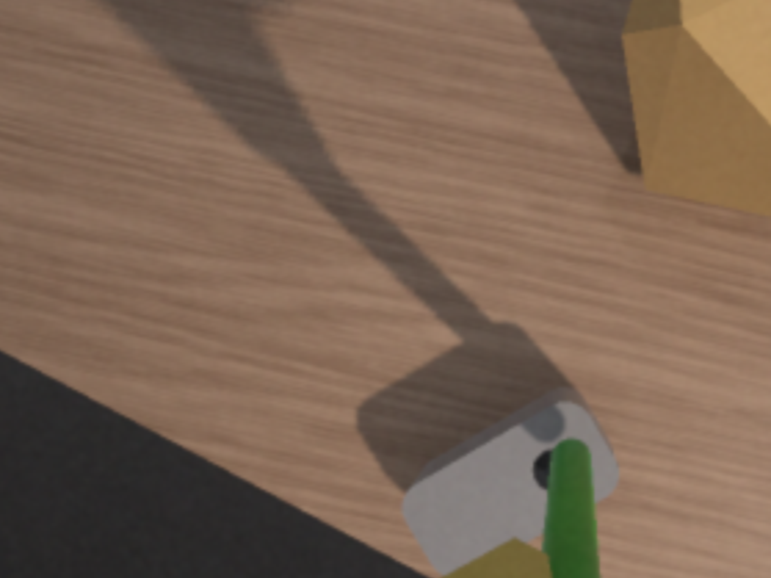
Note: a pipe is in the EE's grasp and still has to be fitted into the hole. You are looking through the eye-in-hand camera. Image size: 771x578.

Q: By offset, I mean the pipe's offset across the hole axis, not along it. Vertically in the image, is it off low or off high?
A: High
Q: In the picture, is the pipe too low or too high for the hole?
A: It's too high in the picture.
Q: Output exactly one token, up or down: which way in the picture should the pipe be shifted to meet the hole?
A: down
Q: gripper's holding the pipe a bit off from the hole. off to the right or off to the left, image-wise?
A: to the right
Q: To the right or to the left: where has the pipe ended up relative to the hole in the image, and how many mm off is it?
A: To the right, 3 mm
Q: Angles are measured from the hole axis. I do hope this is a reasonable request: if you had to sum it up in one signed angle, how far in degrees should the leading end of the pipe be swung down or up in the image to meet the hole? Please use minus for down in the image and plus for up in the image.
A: -3°
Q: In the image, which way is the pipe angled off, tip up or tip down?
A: Tip up
